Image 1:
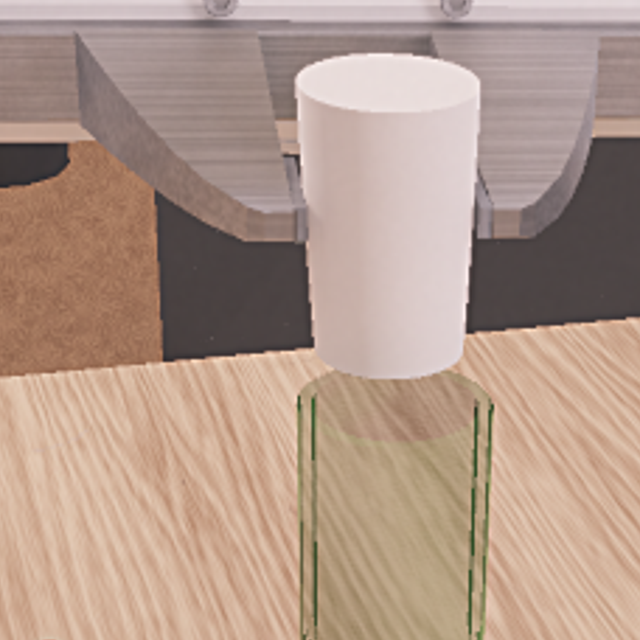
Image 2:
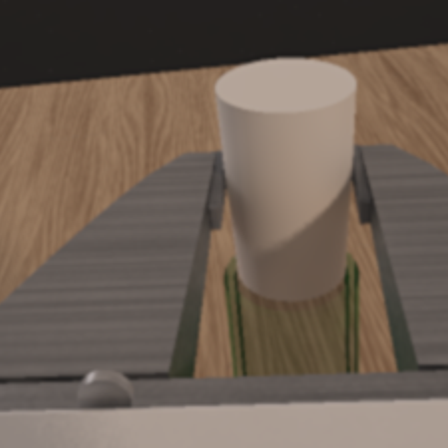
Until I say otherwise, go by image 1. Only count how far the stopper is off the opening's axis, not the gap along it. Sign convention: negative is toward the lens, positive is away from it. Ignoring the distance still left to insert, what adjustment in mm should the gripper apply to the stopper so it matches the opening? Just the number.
-5.2

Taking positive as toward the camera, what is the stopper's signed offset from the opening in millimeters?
-5.2 mm

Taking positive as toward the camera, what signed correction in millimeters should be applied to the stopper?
+5.2 mm

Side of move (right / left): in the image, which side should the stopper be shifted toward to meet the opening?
Right

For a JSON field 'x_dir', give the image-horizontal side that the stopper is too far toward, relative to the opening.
left

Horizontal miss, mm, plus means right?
-0.9 mm
